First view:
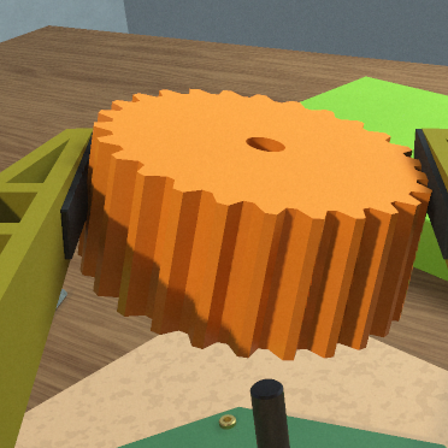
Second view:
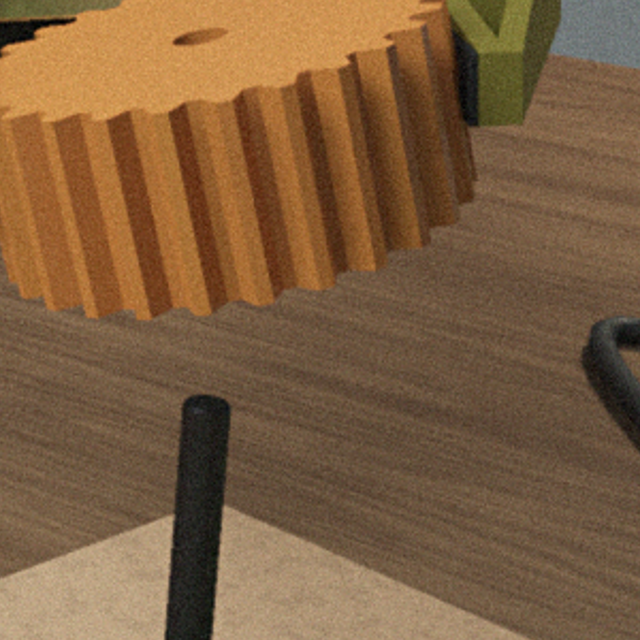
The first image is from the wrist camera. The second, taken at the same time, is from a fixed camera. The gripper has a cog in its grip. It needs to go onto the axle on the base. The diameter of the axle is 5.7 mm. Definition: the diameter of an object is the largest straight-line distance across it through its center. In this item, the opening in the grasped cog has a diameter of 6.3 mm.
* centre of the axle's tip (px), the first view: (266, 387)
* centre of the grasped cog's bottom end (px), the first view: (242, 267)
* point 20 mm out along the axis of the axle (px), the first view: (254, 285)
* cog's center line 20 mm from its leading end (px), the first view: (263, 154)
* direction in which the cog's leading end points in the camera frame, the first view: [-0.17, 0.93, 0.32]
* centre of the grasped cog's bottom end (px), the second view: (238, 220)
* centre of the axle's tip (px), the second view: (207, 402)
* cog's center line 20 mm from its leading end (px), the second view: (203, 52)
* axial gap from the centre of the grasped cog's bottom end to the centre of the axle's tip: 22.5 mm
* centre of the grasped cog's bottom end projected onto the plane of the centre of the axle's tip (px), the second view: (223, 408)
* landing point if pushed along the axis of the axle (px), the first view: (256, 382)

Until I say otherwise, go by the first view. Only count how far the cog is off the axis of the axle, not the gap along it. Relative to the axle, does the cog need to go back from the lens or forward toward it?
Forward toward the lens, 1.6 mm.

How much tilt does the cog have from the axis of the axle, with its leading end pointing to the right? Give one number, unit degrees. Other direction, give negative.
-16

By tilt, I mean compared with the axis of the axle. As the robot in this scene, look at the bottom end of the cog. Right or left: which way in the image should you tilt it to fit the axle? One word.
right

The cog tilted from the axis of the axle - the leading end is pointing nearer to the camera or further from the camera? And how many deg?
nearer, 1 degree
